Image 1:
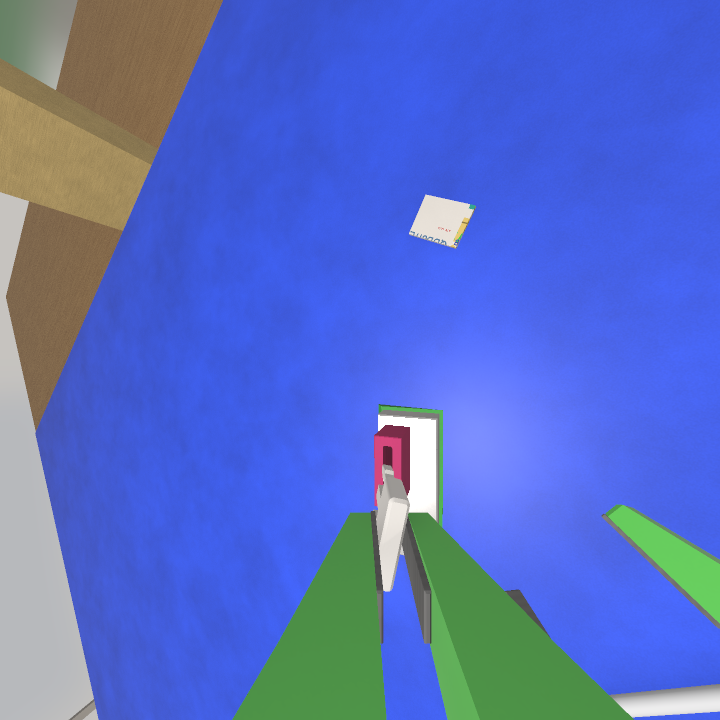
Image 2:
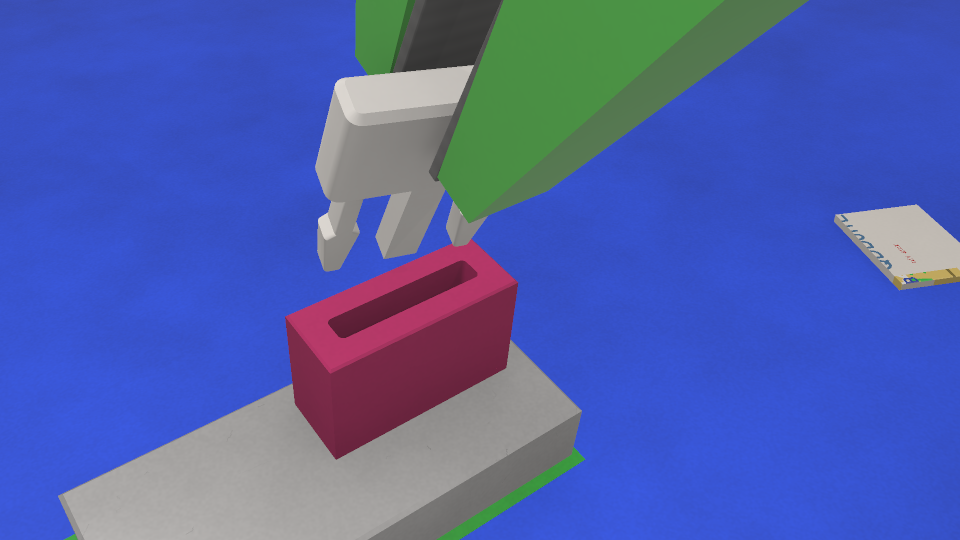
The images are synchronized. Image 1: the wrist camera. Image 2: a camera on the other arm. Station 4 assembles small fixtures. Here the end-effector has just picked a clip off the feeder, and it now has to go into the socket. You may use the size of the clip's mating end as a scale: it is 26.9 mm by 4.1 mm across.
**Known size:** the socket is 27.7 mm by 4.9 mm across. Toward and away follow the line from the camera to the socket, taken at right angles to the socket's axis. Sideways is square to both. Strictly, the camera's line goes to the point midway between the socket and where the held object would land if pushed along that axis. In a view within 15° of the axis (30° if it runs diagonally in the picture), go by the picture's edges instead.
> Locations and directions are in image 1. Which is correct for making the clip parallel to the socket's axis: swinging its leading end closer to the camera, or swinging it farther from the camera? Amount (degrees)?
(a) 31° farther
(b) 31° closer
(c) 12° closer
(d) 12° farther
c
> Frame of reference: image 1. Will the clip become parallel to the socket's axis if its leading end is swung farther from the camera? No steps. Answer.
no
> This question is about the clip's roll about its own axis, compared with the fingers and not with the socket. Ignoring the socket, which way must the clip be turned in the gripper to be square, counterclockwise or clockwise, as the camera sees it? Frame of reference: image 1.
It must be turned counterclockwise in the gripper.
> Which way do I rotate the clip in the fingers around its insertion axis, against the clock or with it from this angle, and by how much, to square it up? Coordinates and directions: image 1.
Against the clock, 12°
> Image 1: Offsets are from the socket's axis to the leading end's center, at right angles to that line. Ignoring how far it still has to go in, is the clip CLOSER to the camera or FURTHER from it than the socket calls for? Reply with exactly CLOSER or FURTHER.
FURTHER
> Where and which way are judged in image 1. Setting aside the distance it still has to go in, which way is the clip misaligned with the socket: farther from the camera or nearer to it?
Farther
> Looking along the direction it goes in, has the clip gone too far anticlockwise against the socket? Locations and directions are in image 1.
No
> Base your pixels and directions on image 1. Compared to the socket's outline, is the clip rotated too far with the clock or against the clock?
with
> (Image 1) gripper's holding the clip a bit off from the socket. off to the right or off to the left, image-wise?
to the right
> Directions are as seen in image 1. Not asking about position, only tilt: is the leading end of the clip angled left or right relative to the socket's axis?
left
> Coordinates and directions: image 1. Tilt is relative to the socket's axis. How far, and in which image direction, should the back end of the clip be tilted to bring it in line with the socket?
17° to the left
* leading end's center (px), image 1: (381, 490)
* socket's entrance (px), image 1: (387, 472)
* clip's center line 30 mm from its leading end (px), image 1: (388, 530)
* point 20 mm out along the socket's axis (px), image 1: (376, 491)
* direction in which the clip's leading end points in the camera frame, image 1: [0.00, 0.00, 1.00]
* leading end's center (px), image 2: (394, 246)
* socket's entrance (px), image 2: (405, 297)
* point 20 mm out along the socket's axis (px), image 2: (407, 204)
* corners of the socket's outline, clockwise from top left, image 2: (325, 321), (463, 259), (480, 275), (341, 340)
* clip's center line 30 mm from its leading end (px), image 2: (445, 126)
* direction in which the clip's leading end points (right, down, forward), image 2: [-0.29, 0.49, 0.82]
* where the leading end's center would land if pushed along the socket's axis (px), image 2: (394, 305)
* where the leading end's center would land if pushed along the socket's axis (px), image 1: (388, 478)
